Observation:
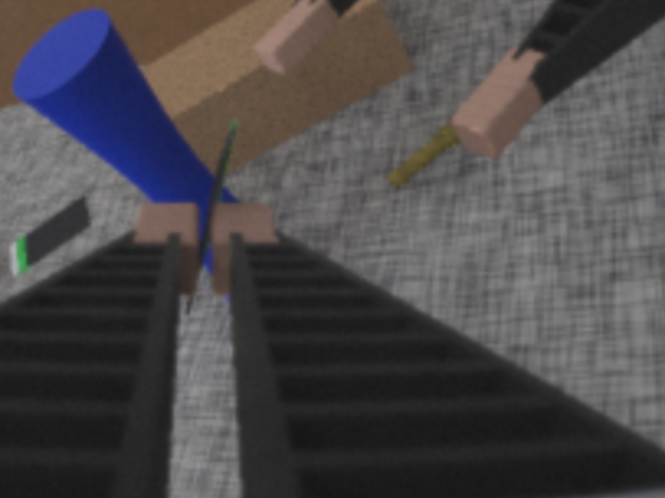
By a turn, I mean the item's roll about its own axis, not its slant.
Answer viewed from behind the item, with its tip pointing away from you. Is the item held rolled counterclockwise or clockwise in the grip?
Clockwise
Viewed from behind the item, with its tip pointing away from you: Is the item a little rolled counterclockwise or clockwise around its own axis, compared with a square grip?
Clockwise
